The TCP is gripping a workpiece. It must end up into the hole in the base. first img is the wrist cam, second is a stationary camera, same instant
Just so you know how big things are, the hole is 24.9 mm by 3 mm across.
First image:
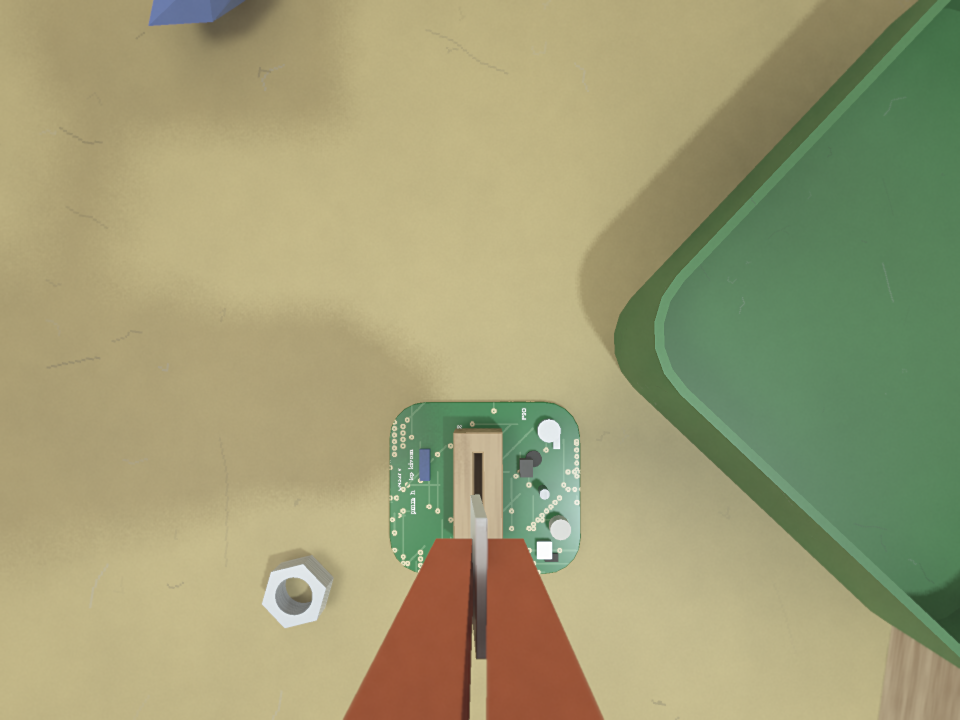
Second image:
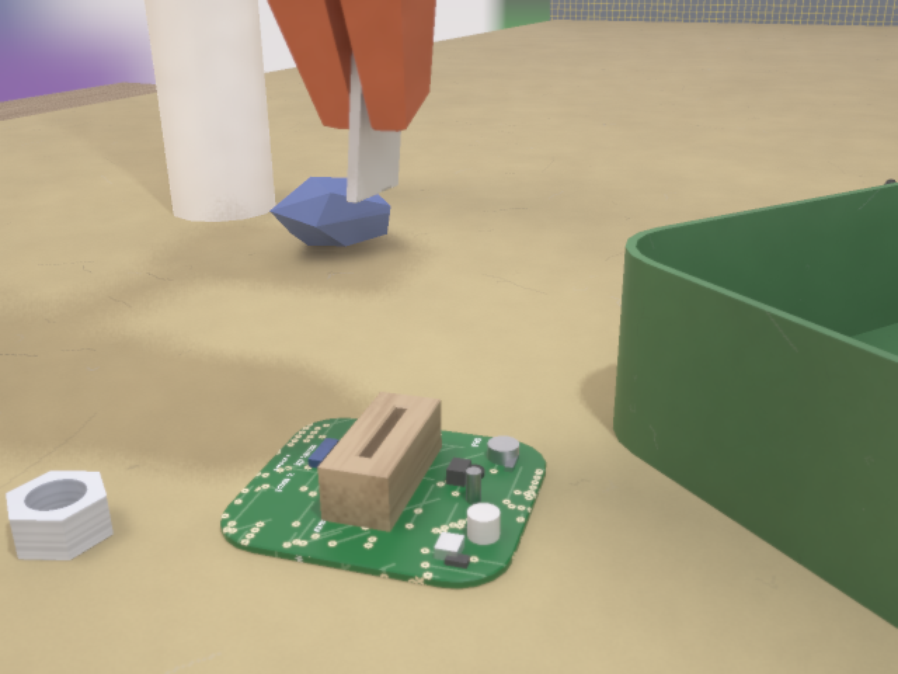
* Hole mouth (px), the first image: (478, 491)
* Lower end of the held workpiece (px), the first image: (475, 547)
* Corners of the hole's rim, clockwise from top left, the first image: (473, 453), (482, 453), (482, 529), (473, 529)
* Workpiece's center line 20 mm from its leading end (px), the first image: (478, 570)
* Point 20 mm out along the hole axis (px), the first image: (476, 506)
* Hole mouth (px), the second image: (383, 429)
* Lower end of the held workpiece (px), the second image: (373, 193)
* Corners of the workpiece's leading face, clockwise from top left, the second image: (346, 201), (388, 184), (398, 186), (356, 203)
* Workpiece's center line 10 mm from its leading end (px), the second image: (376, 144)
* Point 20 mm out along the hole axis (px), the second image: (380, 350)
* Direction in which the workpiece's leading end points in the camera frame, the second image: [-0.07, 0.94, 0.32]
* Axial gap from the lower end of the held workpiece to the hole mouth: 56 mm
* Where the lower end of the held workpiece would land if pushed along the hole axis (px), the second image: (383, 432)
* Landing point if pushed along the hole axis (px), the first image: (479, 494)
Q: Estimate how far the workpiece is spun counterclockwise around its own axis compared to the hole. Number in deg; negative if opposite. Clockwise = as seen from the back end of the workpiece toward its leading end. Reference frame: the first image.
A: 0
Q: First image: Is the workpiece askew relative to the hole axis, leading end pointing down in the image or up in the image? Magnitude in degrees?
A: 5° down
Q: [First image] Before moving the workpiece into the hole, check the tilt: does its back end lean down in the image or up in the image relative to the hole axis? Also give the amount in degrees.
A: 5° up
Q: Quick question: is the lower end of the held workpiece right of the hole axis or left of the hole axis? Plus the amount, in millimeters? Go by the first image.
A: 0 mm
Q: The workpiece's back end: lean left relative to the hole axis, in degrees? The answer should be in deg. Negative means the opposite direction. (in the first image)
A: -3
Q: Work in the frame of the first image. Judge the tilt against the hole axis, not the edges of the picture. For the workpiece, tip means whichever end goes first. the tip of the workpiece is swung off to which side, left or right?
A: left
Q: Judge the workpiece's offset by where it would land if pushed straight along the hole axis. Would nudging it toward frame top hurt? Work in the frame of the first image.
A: No
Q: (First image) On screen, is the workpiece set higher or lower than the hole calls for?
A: lower
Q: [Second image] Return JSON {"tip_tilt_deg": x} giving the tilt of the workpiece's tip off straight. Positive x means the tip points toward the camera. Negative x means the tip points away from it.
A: {"tip_tilt_deg": 3}
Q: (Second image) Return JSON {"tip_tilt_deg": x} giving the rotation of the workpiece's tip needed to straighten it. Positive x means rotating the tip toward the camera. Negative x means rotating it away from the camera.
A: {"tip_tilt_deg": -3}
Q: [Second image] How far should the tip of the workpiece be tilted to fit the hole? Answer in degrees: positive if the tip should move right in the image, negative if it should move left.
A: +5°
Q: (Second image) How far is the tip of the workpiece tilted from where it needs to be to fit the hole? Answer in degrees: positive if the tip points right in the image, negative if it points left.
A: -5°
